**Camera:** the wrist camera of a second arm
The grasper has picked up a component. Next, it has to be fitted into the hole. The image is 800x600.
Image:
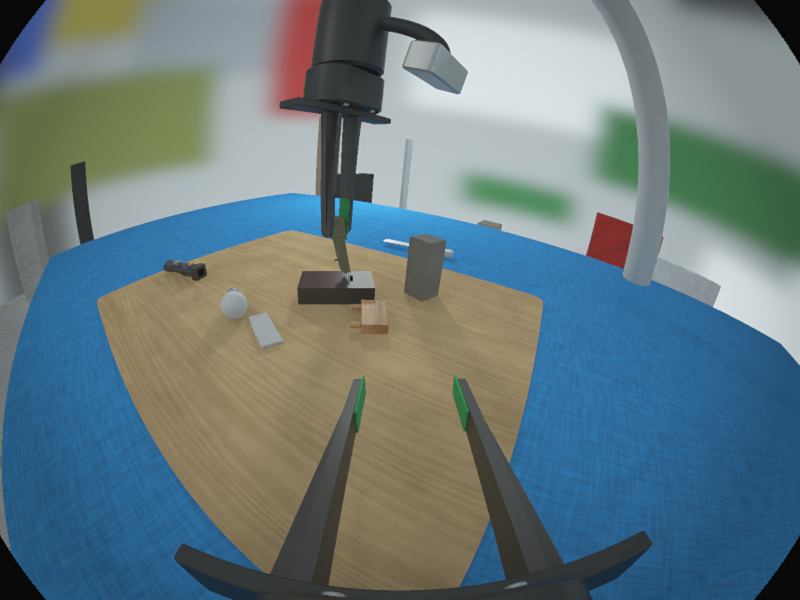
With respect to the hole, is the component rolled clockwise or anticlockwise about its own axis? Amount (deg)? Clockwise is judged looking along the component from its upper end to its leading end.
Can't tell exactly from this view: probably between 0 deg and 33 deg anticlockwise. A closer look or another angle would help.
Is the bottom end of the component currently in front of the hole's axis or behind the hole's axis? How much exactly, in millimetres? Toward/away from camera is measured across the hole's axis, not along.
Hard to tell from this view: probably between 8.0 mm in front and 3.0 mm behind. I'd look again from closer, or from another side.
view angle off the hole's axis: 67 deg
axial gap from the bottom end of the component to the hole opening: 1.0 mm
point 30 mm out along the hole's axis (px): [352, 249]
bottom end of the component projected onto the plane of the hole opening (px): [346, 278]
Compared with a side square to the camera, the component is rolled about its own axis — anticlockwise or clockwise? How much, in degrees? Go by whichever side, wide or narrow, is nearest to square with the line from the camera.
Hard to tell from this view: somewhere between 11 deg clockwise and 22 deg anticlockwise. I'd look again from closer, or from another side.
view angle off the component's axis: 67 deg
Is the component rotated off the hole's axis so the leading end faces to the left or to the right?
right
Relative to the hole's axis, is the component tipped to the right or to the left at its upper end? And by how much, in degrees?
13 deg left
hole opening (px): [351, 278]
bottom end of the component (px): [346, 277]
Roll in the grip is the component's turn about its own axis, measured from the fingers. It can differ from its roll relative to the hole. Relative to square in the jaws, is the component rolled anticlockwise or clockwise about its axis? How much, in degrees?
Hard to tell from this view: somewhere between 39 deg clockwise and 6 deg clockwise. I'd look again from closer, or from another side.
